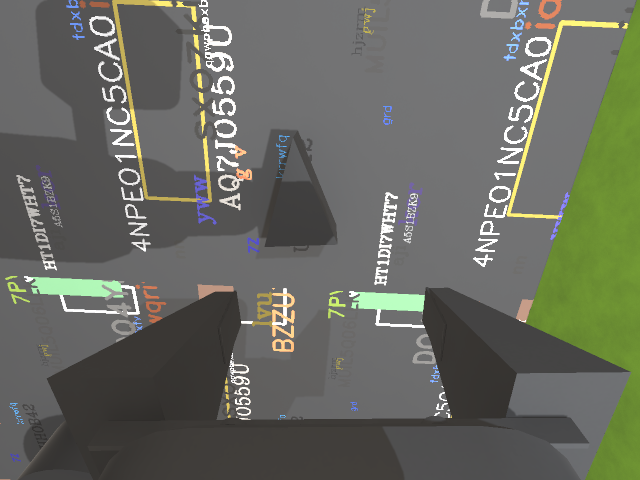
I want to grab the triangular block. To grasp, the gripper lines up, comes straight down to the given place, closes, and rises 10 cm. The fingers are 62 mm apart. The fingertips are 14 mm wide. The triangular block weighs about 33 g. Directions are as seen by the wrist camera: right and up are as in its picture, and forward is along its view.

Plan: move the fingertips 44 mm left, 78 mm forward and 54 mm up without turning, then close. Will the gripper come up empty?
Yes
